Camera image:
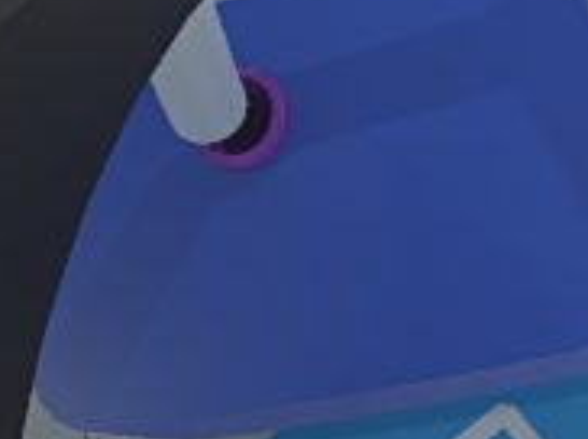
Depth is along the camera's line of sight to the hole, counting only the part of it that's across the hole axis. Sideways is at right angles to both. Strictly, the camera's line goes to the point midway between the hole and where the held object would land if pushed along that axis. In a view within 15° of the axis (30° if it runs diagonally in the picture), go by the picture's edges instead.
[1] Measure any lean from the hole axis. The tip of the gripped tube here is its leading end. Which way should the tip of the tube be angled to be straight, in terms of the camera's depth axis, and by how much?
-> Toward the camera, 6°
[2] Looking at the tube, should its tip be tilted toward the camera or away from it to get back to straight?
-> toward
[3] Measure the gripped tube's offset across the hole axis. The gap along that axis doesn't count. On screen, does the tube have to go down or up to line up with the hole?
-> Up
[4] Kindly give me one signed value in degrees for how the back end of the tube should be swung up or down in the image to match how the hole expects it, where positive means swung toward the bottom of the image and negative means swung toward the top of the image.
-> +17°
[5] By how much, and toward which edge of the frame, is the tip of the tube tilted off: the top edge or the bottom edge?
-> 17° toward the bottom edge
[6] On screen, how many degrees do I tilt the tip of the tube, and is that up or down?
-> 17°, up
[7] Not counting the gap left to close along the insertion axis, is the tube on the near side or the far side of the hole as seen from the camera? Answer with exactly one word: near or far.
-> far
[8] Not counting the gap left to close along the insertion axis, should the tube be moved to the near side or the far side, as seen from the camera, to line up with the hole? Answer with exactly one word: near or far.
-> near
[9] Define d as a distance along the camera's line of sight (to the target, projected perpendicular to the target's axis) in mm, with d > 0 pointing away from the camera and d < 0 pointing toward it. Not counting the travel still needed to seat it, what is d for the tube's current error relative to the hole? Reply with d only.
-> 2.0
